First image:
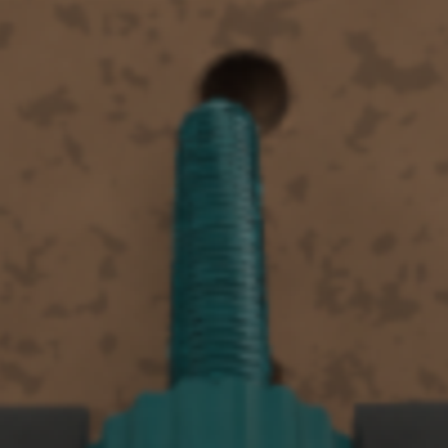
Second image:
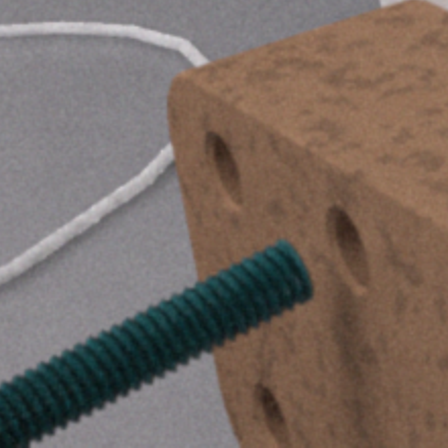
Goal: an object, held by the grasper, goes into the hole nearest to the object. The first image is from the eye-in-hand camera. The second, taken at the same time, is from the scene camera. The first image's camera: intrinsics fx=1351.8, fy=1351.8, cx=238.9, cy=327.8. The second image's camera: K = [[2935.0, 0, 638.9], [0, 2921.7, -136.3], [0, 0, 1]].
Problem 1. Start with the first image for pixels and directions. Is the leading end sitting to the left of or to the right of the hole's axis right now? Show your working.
Leading end at (217, 135), hole at (244, 101)
Gap along the axis ≈ 5.2 mm
Pushed straight in, it lands at (217, 113)
Its miss has a component of 27.2 px left
Scale that way ≈ 10.22 px/mm
Offset = 27.2 / 10.22 = 2.7 mm
=> Left

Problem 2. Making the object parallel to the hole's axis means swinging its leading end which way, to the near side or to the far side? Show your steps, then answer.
Leading end at (217, 135)
30 mm back along its center line: (219, 341)
If it were straight, that would be at (218, 298)
The difference has a component of 45.6 px to the far side
At about 11.02 px/mm, that's 45.6 / 11.02 = 4.1 mm
Its back end leans asin(4.1 / 30) = 8° that way, so its leading end points to the near side
=> Far side

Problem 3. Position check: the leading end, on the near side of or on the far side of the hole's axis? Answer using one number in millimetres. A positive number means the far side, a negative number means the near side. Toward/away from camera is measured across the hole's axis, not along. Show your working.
The first image: leading end at (217, 135), hole at (244, 101)
The second image: leading end at (297, 269), hole at (347, 250)
Let g be the gap along the axis, d the offset away from the first image's camera, and s the offset to the right in the first image
s ≈ -2.7 mm
In the first image it looks 3.0 mm out along the axis: 0.39 g + 0.92 d + 0.02 s = 3.0
In the second image it looks 5.9 mm out along the axis: 0.94 g + 0.14 d - 0.32 s = 5.9
Solving: g = 5.2 mm, d = 1.1 mm
=> 1.1
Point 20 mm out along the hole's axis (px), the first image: (248, 193)
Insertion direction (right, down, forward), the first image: [-0.02, -0.53, 0.85]
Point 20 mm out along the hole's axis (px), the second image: (184, 310)
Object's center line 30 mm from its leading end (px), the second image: (56, 393)
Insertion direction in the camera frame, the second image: [0.84, -0.26, 0.47]
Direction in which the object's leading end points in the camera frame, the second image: [0.81, -0.39, 0.43]
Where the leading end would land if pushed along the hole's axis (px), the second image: (339, 254)
